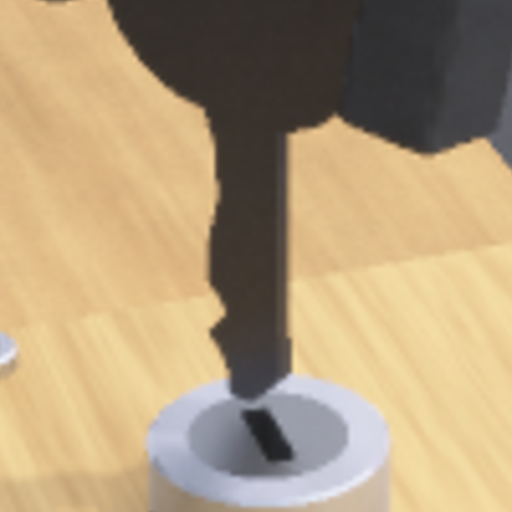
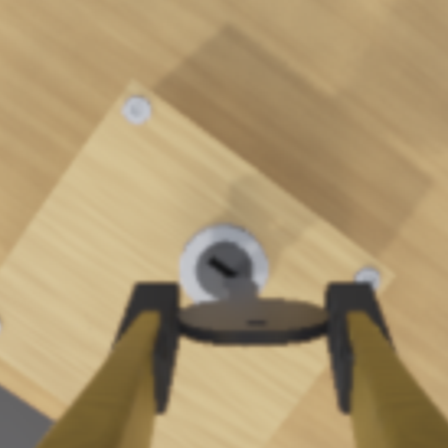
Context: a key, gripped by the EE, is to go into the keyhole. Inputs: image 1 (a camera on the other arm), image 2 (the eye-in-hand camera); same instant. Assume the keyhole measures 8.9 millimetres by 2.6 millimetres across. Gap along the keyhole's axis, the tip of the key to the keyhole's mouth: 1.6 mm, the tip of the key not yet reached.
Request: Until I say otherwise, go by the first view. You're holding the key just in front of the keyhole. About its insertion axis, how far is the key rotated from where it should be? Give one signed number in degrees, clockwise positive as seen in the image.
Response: -37°

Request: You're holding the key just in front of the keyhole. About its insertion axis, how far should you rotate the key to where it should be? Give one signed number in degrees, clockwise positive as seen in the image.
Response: +37°

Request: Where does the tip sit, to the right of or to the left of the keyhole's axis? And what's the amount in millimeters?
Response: 1.8 mm left

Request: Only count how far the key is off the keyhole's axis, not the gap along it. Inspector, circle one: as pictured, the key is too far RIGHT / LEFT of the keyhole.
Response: Left

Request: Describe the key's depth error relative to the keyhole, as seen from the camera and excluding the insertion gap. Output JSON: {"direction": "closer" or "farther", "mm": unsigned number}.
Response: {"direction": "farther", "mm": 4.3}
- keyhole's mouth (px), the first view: (268, 435)
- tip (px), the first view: (247, 394)
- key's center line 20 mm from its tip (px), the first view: (243, 192)
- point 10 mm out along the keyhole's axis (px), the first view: (266, 336)
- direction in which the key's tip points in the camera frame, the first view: [0.01, 0.77, 0.64]
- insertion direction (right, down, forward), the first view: [0.02, 0.78, 0.63]
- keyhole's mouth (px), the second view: (224, 270)
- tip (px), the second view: (241, 280)
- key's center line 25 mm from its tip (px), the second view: (247, 302)
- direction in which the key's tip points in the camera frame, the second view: [-0.07, -0.15, 0.99]
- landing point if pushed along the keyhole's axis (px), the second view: (240, 279)
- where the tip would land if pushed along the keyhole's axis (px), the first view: (247, 409)
